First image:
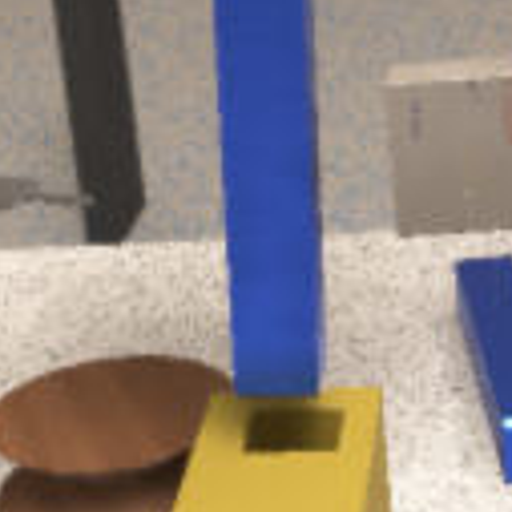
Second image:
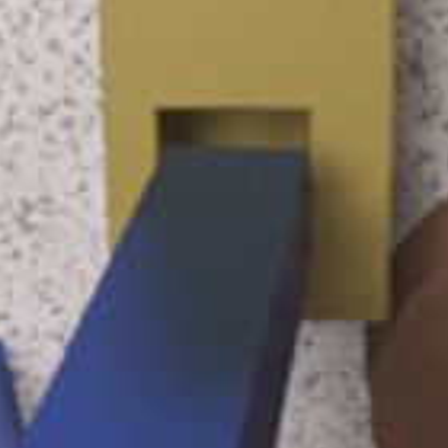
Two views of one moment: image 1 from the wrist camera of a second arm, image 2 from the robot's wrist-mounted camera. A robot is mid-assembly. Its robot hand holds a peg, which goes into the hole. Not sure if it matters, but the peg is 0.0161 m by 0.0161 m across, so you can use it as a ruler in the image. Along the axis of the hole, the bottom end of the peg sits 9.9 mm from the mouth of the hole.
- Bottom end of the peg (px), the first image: [281, 383]
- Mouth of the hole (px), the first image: [294, 429]
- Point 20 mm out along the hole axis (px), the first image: [283, 335]
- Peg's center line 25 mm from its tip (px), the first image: [275, 259]
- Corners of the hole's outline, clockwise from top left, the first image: [253, 409], [344, 406], [336, 449], [241, 452]
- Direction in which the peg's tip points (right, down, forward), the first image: [0.04, 0.95, 0.30]
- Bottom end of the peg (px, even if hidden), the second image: [239, 210]
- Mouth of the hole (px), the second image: [233, 183]
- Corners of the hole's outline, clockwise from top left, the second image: [156, 109], [310, 110], [309, 255], [160, 253]
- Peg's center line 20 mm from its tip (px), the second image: [214, 285]
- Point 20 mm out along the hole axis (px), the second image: [219, 239]
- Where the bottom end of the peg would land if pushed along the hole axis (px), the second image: [245, 184]
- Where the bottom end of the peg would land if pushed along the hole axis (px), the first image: [286, 429]

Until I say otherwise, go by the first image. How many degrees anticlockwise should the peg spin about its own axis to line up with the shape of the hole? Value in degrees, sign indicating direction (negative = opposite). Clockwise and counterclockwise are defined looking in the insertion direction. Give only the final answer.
0

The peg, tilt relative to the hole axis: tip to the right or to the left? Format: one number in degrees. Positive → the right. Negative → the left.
-4

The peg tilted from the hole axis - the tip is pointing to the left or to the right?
Left

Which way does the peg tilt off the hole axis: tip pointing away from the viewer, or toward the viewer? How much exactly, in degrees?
3 deg toward

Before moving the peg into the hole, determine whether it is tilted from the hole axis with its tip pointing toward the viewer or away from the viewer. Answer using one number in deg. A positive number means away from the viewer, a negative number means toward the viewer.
-3

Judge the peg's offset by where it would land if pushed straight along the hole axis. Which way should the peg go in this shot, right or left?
It should go right.

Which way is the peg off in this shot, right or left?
It's off to the left.

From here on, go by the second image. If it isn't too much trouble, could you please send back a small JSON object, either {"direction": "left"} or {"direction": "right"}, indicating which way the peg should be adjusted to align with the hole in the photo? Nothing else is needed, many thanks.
{"direction": "left"}

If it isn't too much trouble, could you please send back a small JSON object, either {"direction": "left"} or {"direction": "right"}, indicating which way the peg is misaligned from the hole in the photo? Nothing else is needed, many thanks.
{"direction": "right"}
